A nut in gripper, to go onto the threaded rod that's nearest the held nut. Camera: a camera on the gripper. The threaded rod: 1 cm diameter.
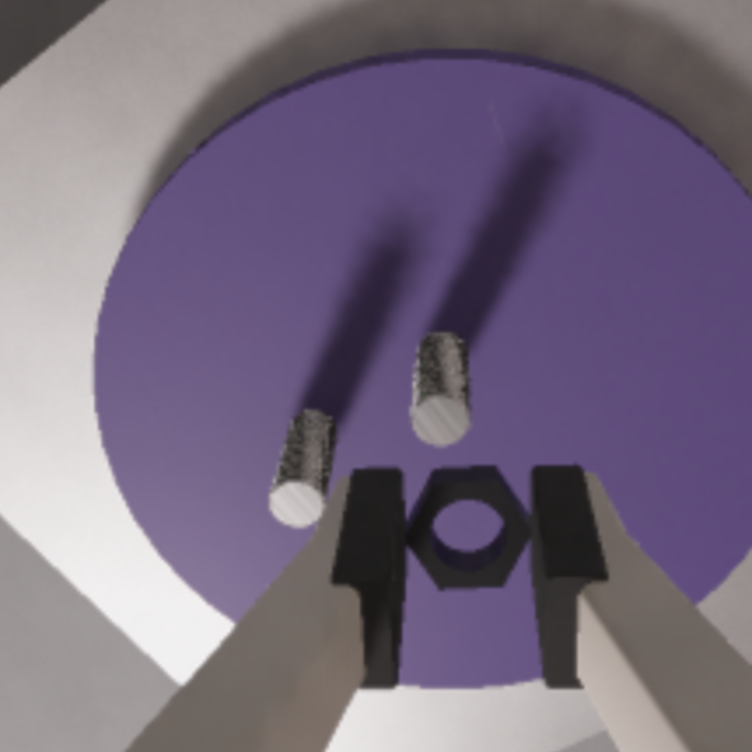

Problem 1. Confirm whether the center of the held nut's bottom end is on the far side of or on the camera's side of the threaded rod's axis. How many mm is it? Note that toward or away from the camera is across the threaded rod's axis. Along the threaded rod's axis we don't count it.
Far side, 5.0 mm

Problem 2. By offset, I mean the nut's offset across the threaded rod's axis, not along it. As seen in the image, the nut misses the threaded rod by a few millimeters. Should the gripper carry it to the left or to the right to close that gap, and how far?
To the left, 4.2 mm

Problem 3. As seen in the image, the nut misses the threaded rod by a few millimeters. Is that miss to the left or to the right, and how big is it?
To the right, 4.2 mm

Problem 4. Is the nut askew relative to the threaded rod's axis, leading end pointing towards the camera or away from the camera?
Away

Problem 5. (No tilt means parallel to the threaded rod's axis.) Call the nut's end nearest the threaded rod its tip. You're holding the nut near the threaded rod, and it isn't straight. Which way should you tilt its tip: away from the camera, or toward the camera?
toward

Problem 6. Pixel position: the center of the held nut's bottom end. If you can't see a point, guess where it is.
(467, 517)

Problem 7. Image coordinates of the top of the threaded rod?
(440, 421)

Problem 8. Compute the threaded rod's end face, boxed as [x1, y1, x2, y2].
[411, 395, 469, 446]

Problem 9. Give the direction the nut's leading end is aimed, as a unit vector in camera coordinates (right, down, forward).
[0.02, -0.25, 0.97]

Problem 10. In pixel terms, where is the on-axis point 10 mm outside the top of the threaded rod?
(439, 453)

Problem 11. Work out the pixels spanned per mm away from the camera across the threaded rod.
5.3

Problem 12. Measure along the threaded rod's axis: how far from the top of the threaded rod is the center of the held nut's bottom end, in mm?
20.2 mm

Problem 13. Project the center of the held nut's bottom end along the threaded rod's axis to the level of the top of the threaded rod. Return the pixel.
(466, 447)

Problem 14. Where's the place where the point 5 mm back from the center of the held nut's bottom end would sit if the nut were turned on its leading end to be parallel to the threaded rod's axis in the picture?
(467, 536)
